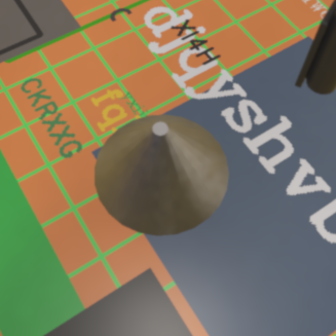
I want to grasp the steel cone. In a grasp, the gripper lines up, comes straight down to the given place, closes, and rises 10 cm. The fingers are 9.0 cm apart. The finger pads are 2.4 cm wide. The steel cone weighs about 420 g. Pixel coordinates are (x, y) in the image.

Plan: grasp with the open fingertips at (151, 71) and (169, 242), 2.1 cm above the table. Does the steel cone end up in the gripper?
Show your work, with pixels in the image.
Way in: clear.
The fingers overlap it by 1.9 cm from their tips.
They meet a corner or a slope.
That's too steep for friction to hold.
Answer: No
